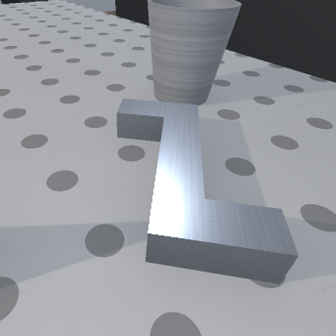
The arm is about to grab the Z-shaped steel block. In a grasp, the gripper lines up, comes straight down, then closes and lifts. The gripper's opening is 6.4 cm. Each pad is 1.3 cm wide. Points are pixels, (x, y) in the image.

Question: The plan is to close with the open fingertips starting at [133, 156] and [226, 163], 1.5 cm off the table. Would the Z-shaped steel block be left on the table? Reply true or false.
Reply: false
